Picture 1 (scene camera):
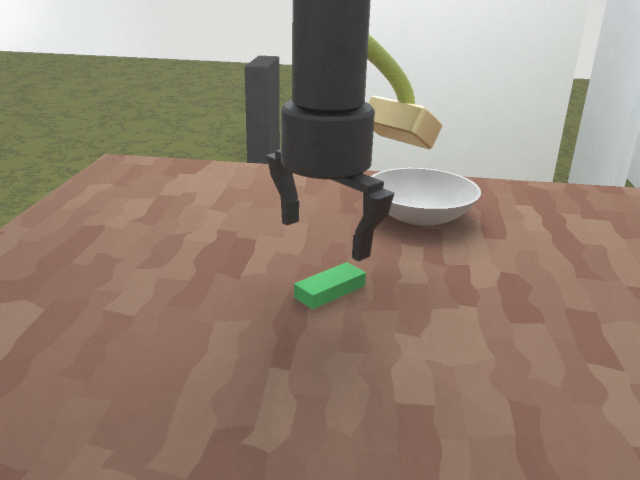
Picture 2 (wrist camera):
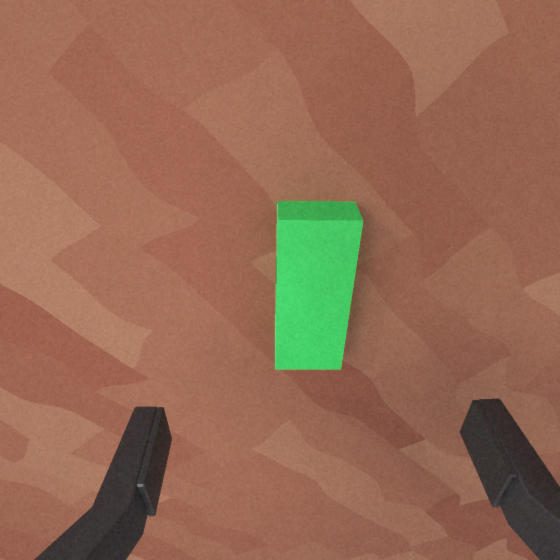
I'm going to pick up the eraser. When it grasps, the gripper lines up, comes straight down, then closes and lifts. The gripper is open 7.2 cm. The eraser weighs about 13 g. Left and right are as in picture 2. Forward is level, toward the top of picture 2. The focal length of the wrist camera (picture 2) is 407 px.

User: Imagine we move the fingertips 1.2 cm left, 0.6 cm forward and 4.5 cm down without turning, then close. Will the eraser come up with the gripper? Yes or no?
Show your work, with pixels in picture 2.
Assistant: Open fingertips: [155, 292] and [377, 288]
Their height above the table: 0.3 cm
Way in: clear.
The fingers overlap it by 0.9 cm from their tips.
Width at the pads: 2.2 cm
Once gripped, the pads press on it head-on.
Weight: about 13 g
Center of mass: [311, 292], 0.1 cm horizontally from the middle of where it's gripped
The pads can hold that.
Answer: Yes

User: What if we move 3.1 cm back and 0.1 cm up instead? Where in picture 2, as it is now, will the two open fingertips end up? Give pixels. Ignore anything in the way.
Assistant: [184, 493] and [438, 487]

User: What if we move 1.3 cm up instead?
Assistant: [156, 474] and [488, 466]

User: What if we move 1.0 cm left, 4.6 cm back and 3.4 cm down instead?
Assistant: [179, 420] and [372, 416]

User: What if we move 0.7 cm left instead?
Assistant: [138, 423] and [436, 416]

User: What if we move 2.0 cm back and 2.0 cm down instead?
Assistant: [191, 406] and [422, 401]

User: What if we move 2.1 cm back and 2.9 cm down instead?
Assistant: [196, 386] and [414, 382]
